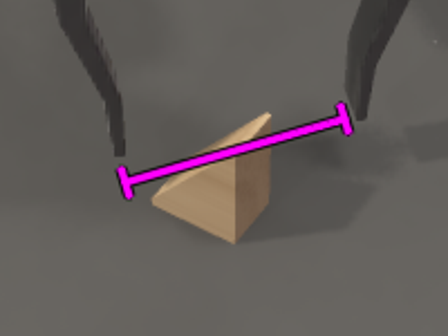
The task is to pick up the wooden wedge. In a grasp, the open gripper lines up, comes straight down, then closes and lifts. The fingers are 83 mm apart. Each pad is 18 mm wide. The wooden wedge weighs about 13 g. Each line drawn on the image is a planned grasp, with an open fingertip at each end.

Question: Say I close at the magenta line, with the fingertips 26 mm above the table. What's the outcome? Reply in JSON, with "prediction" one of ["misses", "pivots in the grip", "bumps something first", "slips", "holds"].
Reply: {"prediction": "holds"}
